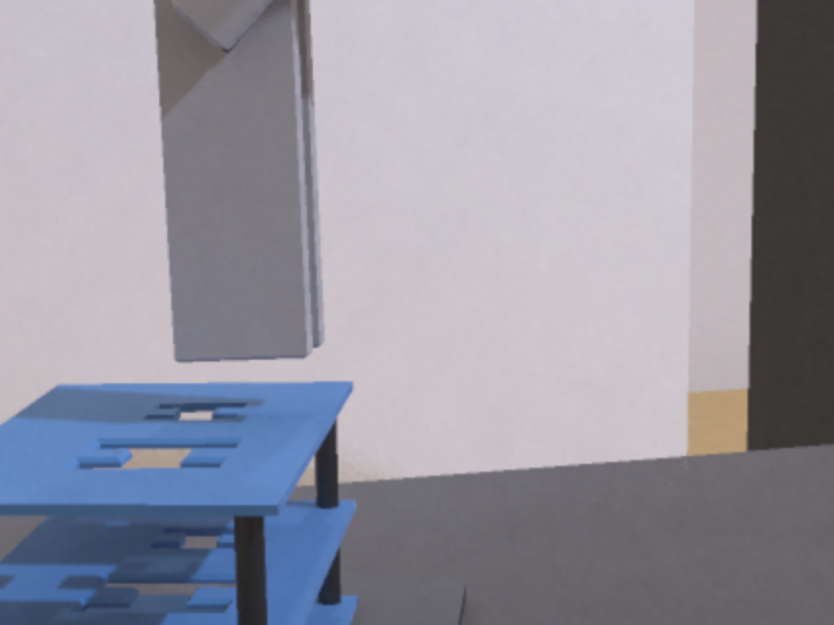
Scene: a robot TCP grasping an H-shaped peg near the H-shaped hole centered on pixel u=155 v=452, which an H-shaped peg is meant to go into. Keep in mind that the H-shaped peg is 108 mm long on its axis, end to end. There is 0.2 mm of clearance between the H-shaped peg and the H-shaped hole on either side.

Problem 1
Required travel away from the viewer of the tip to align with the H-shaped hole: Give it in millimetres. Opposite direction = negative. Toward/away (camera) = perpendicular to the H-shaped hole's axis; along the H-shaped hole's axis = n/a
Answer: -35.4
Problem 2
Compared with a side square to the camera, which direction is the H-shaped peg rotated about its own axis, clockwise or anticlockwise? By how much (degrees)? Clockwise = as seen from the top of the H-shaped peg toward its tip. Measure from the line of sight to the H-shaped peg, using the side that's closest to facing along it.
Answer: Clockwise, 10 degrees
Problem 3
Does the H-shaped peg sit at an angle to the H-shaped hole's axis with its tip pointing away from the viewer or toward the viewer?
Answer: Toward
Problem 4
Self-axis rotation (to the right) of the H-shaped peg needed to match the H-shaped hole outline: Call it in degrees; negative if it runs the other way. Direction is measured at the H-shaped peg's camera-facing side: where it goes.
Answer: 1
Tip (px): [251, 353]
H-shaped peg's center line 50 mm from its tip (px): [238, 90]
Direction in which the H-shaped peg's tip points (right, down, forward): [0.05, 0.98, 0.19]
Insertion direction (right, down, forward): [0.04, 0.97, 0.23]
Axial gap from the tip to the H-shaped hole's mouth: 12.0 mm
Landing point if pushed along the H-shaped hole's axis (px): [253, 414]
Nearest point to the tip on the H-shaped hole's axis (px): [152, 386]
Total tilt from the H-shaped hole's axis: 3 degrees
